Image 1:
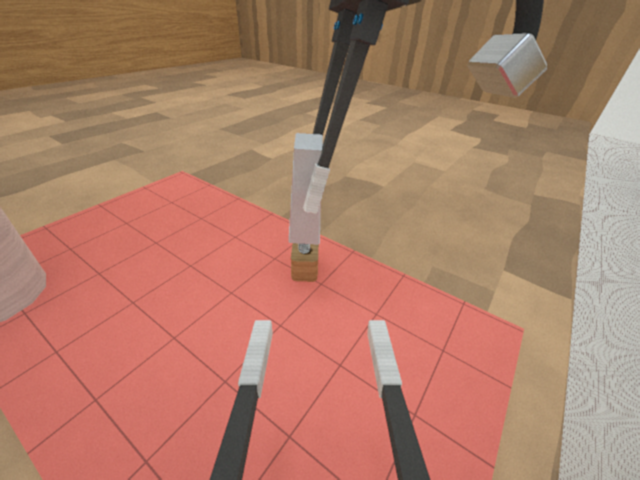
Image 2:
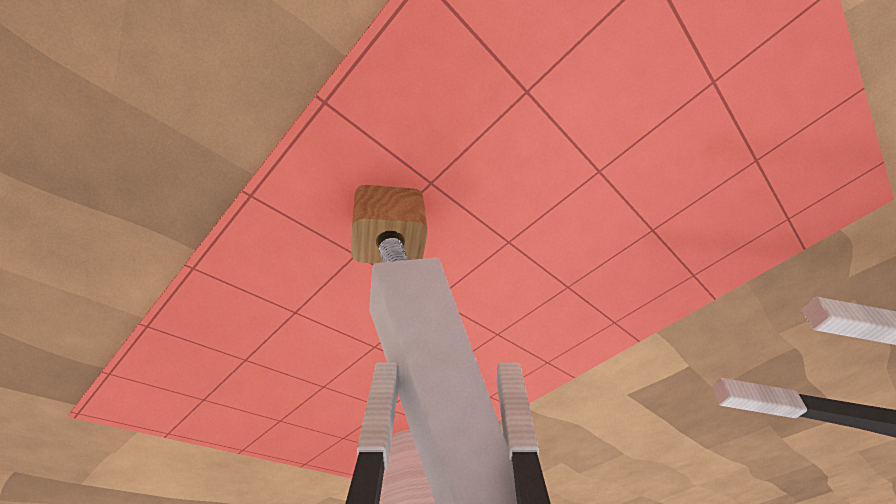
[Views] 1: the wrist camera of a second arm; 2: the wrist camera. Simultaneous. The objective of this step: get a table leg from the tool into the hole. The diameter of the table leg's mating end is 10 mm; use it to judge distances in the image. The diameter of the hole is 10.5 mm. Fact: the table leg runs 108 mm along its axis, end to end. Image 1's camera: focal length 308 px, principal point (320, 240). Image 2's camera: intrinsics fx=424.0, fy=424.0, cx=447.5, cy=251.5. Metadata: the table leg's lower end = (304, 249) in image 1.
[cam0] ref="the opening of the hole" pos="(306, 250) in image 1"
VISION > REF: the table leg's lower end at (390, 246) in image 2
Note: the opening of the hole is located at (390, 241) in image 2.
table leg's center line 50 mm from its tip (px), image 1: (305, 208)
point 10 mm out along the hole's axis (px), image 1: (306, 241)
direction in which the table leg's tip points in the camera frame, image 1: [-0.07, 0.64, 0.76]
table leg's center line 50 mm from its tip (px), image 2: (423, 339)
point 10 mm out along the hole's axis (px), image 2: (390, 257)
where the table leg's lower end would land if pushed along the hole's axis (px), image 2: (390, 244)
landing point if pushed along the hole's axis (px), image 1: (304, 250)
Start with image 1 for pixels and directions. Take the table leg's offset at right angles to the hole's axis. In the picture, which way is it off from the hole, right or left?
left
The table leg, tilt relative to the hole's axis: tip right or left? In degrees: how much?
left, 1°
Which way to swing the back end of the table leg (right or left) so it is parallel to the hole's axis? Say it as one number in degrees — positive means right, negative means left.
-1
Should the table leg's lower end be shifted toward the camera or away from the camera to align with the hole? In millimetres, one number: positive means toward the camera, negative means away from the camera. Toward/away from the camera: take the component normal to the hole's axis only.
-0.1
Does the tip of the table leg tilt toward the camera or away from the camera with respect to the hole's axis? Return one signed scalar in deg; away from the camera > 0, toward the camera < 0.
12
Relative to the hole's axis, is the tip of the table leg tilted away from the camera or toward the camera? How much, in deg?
away, 12°
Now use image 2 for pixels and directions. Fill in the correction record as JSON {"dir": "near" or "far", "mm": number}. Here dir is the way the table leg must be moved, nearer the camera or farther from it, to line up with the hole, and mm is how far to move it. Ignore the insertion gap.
{"dir": "near", "mm": 1.8}
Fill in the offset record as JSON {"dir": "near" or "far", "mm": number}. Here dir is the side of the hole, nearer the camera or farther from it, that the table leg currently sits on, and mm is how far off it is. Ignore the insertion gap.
{"dir": "far", "mm": 1.8}
